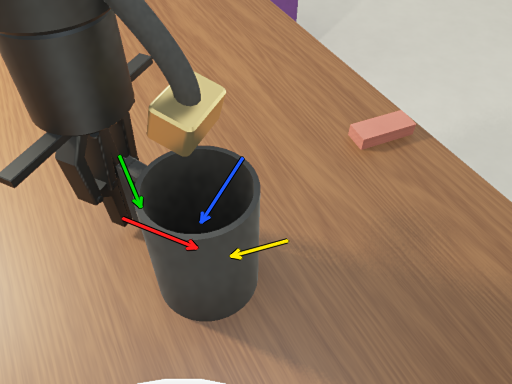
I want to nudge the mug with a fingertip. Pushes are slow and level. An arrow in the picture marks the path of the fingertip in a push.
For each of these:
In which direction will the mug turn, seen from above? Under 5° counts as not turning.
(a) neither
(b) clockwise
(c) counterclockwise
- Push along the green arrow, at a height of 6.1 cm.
c
